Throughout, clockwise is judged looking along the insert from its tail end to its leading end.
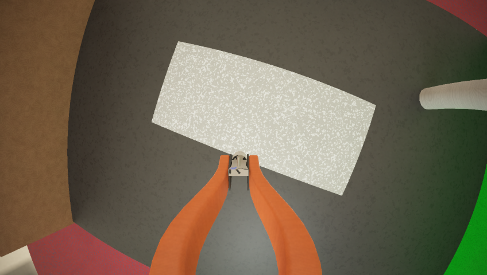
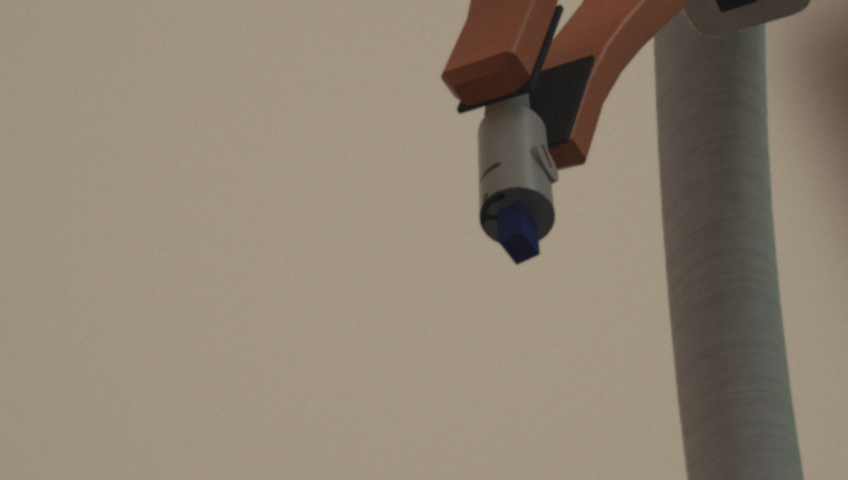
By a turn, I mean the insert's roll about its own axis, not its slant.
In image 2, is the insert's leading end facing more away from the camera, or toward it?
Toward
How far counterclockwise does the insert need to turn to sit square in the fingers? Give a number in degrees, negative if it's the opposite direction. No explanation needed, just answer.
0
